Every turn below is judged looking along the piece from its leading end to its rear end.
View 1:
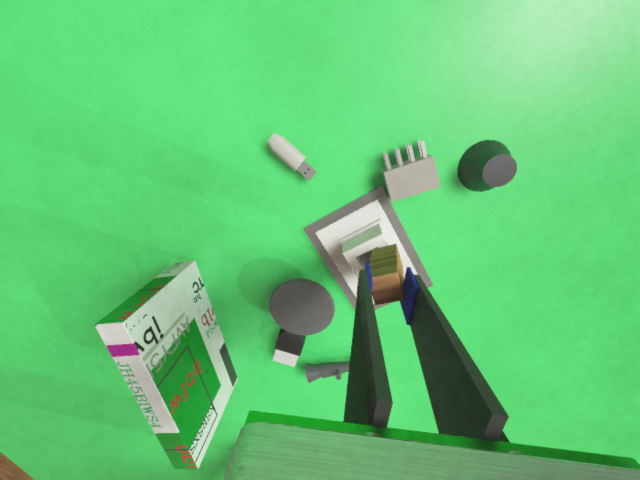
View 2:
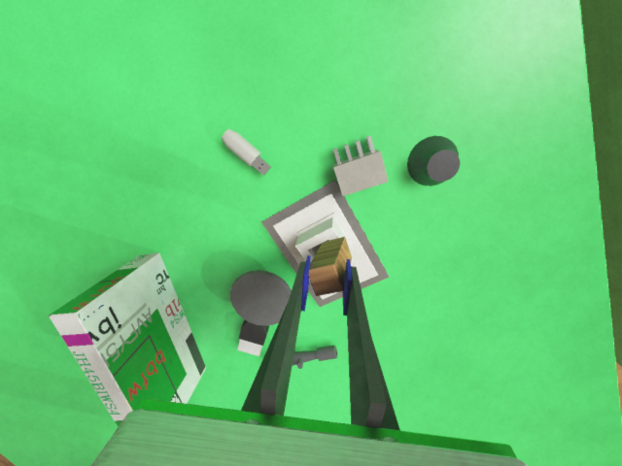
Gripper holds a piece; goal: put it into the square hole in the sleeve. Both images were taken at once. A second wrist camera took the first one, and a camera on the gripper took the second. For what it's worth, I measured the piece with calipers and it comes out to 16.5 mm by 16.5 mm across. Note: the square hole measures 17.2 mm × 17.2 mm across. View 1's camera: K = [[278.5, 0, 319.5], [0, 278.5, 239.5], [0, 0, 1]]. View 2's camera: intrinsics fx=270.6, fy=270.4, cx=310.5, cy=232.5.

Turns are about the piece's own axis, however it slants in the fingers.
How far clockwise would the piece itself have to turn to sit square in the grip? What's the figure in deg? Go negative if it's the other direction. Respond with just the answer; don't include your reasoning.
-24
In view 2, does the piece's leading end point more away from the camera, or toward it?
Away
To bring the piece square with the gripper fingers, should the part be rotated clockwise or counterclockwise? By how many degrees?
24 deg counterclockwise
